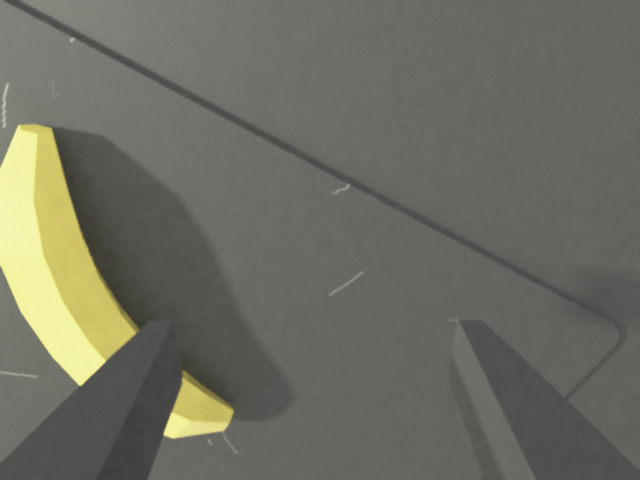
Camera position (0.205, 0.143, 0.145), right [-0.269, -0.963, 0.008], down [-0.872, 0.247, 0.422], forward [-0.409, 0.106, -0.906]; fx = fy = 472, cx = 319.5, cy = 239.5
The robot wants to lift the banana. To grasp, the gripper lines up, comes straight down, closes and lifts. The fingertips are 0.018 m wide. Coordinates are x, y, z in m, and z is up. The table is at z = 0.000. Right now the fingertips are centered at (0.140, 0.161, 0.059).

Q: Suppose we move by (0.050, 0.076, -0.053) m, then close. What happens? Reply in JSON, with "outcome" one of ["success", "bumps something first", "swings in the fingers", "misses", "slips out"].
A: {"outcome": "success"}

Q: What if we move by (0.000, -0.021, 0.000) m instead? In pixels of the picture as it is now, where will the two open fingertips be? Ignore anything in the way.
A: (265, 329) and (544, 328)
